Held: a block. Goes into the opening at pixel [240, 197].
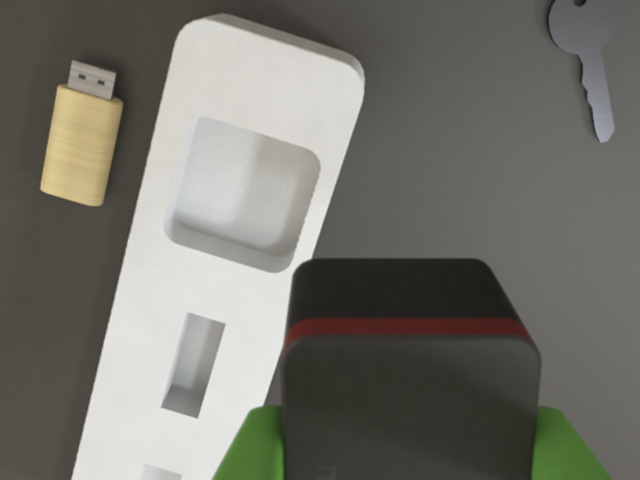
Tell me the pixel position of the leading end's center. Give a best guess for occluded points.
(390, 349)
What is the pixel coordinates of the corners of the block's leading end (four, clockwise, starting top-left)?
(293, 260), (492, 259), (481, 433), (297, 433)
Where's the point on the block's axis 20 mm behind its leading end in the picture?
(399, 402)
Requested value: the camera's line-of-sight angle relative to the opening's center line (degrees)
18
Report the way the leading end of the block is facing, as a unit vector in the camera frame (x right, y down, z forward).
[0.01, -0.30, 0.95]
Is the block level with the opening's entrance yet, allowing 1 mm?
no
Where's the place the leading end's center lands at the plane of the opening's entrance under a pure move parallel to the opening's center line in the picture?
(383, 217)
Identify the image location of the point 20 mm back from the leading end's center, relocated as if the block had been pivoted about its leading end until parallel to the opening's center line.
(394, 405)
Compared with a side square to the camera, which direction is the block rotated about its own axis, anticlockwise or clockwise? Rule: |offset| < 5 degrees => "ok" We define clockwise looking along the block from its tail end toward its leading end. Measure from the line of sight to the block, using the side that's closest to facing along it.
clockwise
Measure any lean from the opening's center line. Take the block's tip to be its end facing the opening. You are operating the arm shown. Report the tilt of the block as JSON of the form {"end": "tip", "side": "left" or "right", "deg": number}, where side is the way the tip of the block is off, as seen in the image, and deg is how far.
{"end": "tip", "side": "left", "deg": 2}
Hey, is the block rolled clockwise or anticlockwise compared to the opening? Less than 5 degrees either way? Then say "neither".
anticlockwise
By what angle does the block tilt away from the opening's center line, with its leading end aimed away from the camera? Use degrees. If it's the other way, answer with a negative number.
+2
